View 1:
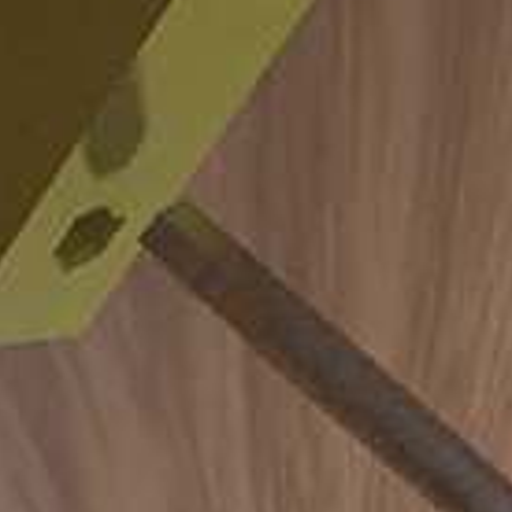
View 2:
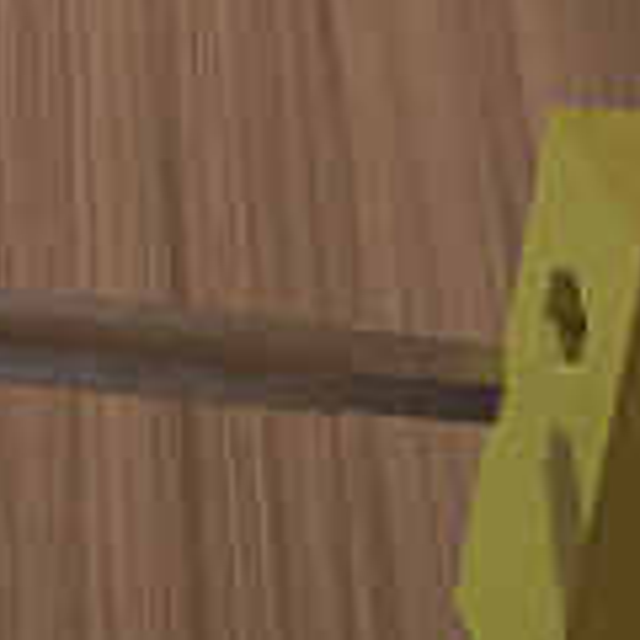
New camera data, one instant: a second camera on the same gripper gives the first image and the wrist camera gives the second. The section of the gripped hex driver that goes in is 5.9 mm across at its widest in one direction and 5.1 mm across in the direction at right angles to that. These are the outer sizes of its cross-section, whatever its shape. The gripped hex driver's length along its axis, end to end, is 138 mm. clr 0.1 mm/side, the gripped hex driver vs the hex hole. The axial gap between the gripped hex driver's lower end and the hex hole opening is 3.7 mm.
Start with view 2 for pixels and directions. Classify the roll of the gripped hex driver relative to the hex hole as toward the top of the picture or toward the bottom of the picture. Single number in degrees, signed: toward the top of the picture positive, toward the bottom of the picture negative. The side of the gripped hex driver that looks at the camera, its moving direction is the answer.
0

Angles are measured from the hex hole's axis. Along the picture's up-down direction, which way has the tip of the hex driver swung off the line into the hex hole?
Downward

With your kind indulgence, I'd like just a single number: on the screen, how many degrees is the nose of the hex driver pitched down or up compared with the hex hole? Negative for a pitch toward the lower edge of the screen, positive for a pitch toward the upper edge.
-3°

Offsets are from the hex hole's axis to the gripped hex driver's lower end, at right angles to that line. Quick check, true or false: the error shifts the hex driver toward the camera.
False

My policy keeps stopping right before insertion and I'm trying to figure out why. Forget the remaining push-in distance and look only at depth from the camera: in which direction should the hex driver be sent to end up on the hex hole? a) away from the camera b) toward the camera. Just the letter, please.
b

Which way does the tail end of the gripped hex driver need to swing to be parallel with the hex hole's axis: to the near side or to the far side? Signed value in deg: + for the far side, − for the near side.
-1
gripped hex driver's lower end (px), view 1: (162, 223)
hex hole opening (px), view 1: (89, 237)
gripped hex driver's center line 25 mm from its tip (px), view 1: (424, 452)
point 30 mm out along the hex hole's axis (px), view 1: (402, 503)
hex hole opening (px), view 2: (564, 321)
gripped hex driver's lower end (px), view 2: (494, 383)
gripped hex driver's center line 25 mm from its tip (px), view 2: (108, 346)
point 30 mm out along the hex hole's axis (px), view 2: (97, 298)
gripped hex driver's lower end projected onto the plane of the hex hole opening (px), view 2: (550, 385)
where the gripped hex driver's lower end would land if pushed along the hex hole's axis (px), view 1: (122, 189)
